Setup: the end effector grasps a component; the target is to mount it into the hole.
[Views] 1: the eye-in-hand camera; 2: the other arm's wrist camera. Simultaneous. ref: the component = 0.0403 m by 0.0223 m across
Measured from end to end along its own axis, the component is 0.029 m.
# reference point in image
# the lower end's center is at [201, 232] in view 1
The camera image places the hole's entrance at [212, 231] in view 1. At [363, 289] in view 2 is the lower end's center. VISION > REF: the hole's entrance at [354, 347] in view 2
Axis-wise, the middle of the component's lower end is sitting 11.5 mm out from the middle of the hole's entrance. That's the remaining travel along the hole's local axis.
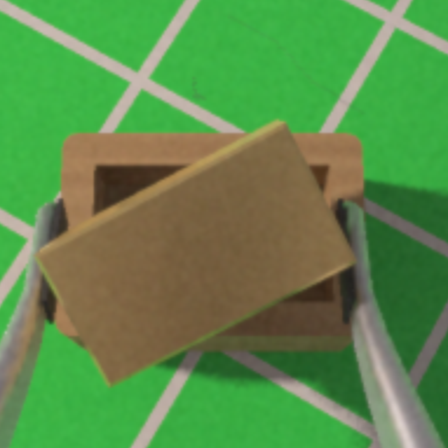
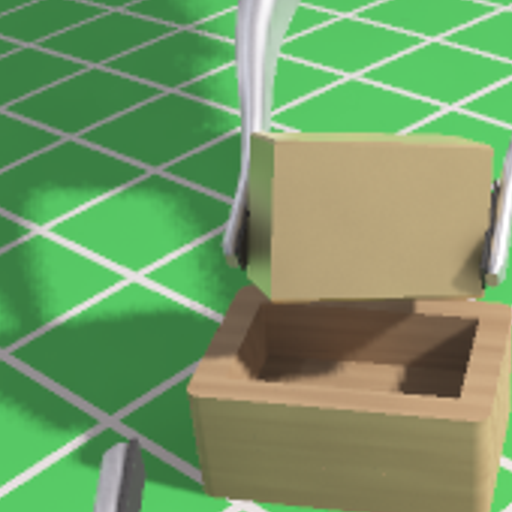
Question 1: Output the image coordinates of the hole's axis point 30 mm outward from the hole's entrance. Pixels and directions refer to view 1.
[209, 184]

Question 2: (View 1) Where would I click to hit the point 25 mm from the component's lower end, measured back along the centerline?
[196, 254]

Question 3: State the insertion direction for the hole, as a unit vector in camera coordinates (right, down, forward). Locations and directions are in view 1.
[-0.01, 0.22, 0.98]

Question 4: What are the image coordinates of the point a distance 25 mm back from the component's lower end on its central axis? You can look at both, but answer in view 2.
[368, 157]

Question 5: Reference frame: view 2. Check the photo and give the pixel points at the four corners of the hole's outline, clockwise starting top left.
[261, 301], [479, 318], [459, 398], [224, 378]

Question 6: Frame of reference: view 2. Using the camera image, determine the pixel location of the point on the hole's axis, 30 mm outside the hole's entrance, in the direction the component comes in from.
[346, 210]

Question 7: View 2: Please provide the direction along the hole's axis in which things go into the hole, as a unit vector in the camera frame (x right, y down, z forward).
[0.04, 0.74, 0.67]

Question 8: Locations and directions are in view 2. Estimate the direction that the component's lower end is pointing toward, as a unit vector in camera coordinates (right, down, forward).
[-0.04, 0.93, 0.36]

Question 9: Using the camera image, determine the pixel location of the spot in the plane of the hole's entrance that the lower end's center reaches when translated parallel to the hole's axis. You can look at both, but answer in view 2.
[366, 339]

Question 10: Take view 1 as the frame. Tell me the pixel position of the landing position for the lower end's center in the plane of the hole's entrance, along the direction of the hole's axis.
[203, 247]

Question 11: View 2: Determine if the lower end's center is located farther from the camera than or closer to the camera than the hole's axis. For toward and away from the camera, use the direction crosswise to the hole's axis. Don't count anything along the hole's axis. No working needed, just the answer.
Farther

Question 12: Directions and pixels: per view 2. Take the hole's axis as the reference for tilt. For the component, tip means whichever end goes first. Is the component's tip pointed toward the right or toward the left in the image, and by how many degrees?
Toward the left, 5°

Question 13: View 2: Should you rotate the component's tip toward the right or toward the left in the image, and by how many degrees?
Toward the right, 5°

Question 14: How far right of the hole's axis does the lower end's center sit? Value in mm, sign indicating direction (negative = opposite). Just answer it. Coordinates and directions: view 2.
2.2

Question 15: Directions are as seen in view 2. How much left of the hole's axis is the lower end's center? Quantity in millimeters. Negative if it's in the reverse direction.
-2.2

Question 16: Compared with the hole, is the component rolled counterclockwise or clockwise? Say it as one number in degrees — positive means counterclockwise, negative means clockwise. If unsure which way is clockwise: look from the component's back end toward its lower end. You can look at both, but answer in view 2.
28

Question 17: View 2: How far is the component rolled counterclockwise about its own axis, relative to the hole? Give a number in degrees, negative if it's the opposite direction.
28

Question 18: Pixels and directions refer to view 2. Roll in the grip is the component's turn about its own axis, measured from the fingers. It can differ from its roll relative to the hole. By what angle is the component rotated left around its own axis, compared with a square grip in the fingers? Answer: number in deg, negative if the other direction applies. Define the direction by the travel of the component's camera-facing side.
-28

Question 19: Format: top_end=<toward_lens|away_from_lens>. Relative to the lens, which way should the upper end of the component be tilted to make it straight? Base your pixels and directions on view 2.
top_end=toward_lens

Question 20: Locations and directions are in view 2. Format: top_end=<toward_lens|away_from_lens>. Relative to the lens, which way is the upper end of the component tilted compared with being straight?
top_end=away_from_lens
